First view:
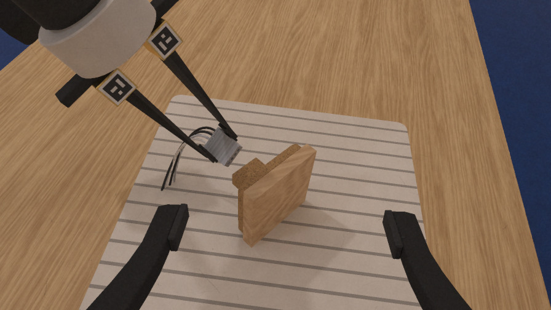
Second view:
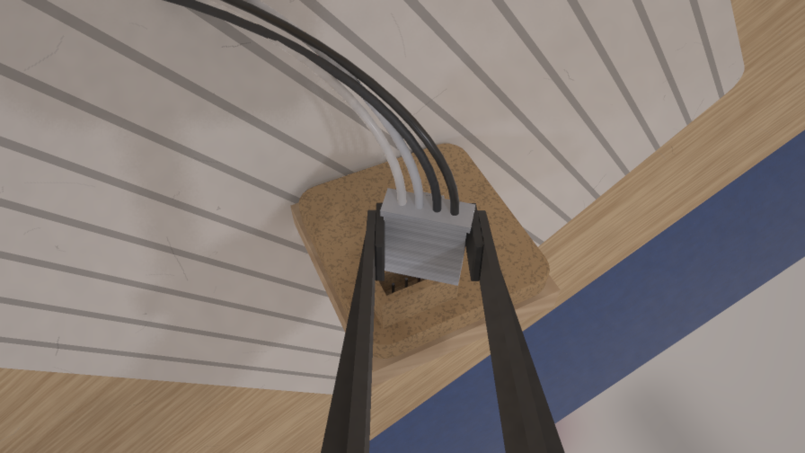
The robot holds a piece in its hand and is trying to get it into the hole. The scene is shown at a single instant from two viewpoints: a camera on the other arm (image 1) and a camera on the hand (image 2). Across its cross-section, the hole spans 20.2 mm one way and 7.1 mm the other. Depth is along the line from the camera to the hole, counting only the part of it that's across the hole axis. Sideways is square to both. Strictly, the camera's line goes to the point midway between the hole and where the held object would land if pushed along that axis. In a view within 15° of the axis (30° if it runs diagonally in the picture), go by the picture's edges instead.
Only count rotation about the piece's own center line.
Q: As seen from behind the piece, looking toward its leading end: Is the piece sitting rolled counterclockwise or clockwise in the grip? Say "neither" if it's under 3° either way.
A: Clockwise
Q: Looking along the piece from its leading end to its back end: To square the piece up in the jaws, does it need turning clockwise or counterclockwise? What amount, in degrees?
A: 14° clockwise
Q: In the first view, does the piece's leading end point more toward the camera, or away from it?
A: Toward
